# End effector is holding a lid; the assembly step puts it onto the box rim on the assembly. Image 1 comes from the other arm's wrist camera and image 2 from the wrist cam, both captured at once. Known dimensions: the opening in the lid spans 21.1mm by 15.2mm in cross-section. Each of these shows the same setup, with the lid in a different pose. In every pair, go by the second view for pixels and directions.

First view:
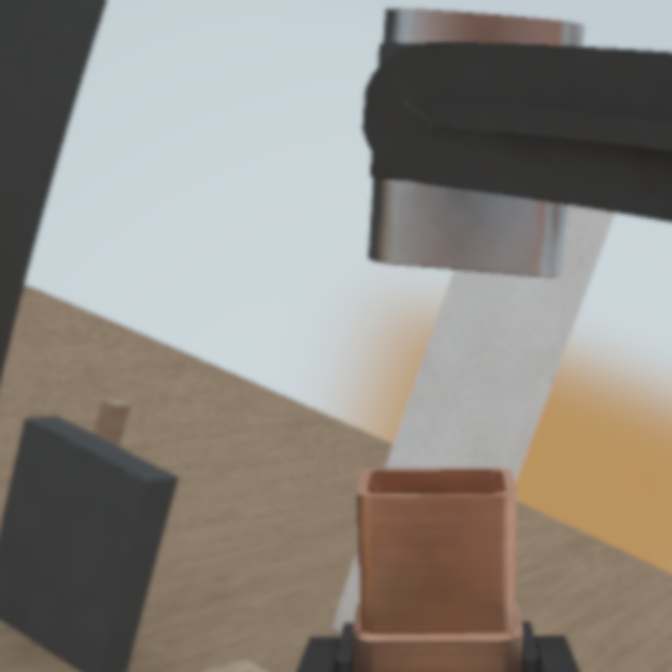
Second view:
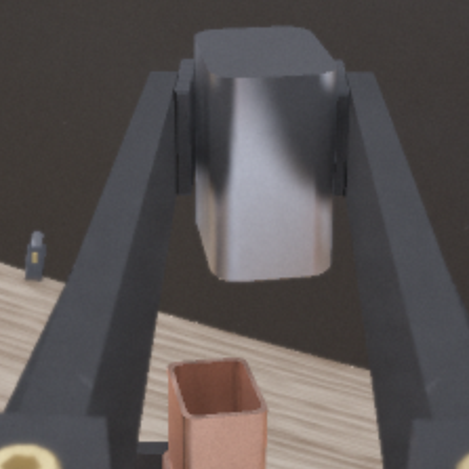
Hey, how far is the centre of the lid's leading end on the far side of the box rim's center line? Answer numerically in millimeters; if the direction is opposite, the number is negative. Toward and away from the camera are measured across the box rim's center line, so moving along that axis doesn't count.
-2.4
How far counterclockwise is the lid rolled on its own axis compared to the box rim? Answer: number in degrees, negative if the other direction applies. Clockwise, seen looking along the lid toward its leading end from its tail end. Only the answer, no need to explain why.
-2
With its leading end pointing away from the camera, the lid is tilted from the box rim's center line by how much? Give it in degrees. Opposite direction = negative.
5
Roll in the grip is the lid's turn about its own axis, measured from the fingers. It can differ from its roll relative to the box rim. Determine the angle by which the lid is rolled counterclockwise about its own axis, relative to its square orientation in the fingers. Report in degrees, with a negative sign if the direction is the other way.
11
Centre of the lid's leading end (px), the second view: (261, 243)
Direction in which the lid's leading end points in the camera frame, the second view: [-0.01, 0.95, 0.31]

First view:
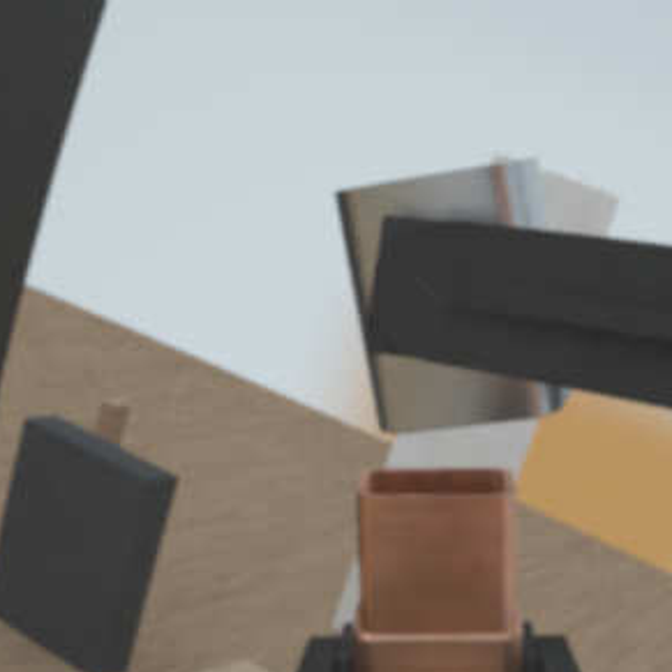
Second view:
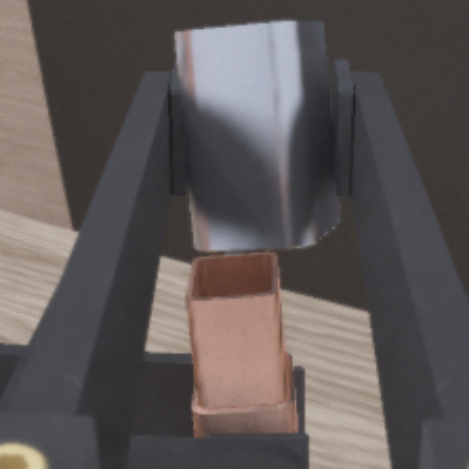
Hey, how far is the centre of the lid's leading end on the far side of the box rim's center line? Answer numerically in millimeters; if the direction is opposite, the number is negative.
-5.9
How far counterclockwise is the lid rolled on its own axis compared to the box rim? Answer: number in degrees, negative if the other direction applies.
-14
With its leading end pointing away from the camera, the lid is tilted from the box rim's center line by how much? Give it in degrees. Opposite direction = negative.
-9
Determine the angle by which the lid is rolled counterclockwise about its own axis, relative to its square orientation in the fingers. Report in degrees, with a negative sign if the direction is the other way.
-15
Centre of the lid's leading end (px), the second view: (270, 235)
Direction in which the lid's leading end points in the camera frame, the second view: [0.09, 1.00, 0.01]

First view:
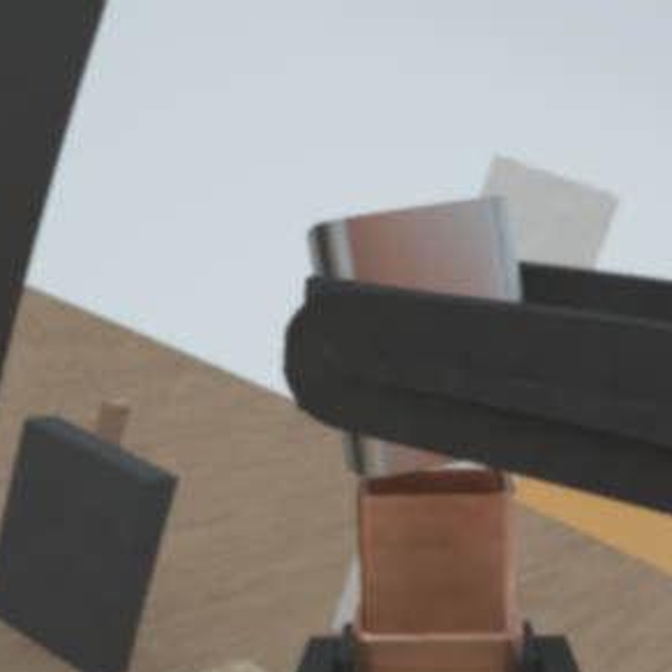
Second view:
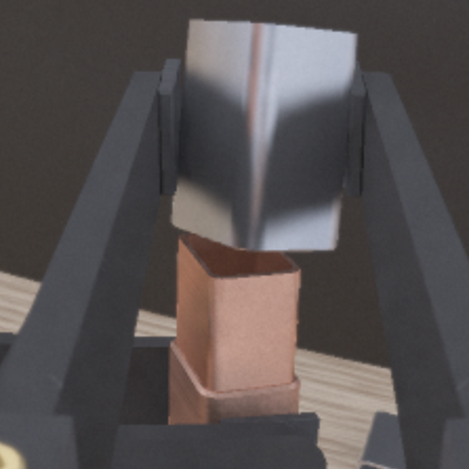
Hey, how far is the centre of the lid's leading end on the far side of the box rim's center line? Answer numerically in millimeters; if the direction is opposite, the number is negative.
-0.3
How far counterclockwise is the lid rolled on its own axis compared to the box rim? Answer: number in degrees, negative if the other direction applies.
12
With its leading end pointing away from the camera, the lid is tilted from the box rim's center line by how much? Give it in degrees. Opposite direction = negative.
-10
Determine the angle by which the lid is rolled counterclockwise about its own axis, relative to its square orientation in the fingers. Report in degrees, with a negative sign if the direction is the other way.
32
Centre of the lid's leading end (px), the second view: (252, 235)
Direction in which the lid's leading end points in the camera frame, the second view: [-0.09, 1.00, 0.01]

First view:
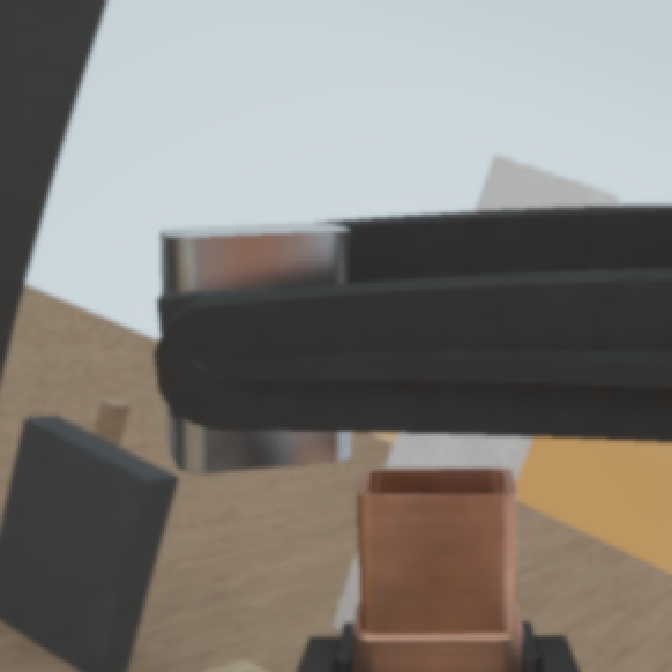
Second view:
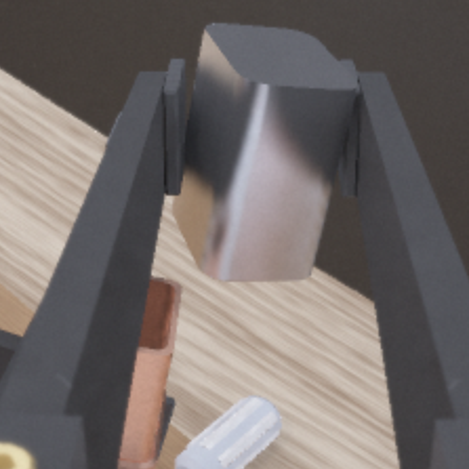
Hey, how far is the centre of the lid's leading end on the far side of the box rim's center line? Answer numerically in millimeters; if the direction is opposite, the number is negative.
25.9
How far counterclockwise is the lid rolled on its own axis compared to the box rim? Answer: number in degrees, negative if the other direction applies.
18
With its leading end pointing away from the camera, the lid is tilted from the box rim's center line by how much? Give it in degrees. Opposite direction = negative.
1
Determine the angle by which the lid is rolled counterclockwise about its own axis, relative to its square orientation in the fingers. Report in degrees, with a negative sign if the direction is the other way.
18
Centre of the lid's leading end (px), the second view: (239, 241)
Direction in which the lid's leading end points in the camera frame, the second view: [-0.19, 0.92, 0.34]

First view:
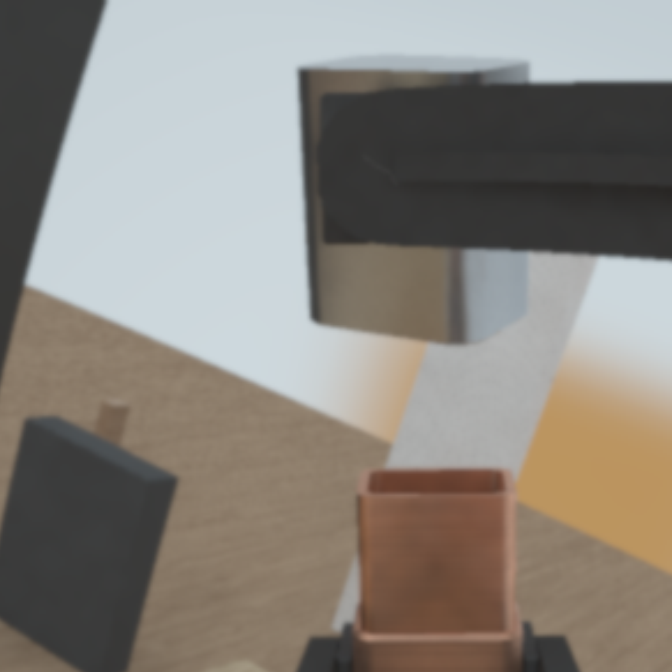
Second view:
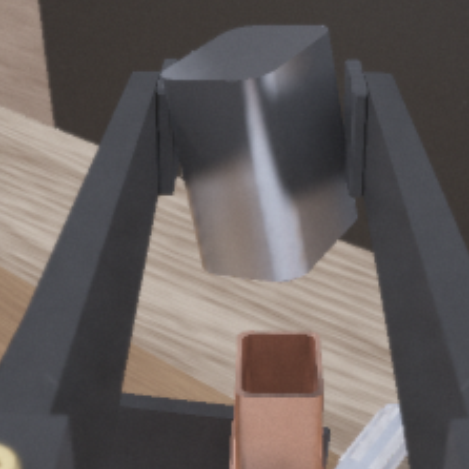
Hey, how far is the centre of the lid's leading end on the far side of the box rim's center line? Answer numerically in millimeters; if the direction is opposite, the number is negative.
2.1
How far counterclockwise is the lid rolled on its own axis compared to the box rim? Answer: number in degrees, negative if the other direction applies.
-29
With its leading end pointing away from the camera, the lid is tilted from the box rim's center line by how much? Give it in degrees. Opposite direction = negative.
0
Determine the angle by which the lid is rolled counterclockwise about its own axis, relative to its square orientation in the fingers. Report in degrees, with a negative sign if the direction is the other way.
-29
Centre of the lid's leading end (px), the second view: (281, 241)
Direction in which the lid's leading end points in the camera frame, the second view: [0.17, 0.94, 0.30]

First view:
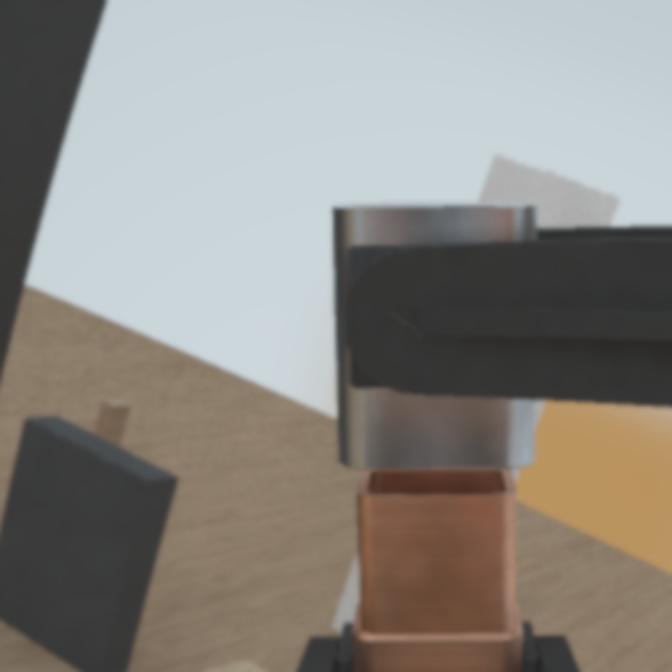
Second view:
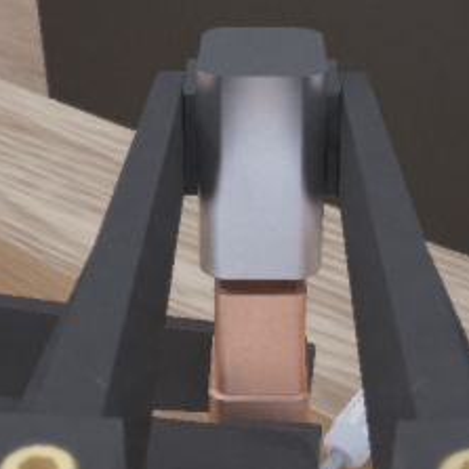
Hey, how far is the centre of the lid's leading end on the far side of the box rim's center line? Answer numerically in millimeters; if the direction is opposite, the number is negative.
0.0
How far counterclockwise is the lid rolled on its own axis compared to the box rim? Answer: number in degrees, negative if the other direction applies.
0
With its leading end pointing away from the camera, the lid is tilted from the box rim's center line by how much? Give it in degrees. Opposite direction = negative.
0
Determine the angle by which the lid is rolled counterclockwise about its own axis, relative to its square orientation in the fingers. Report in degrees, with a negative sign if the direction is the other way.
0
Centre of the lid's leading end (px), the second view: (260, 243)
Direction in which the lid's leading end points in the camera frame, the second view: [-0.01, 0.95, 0.31]
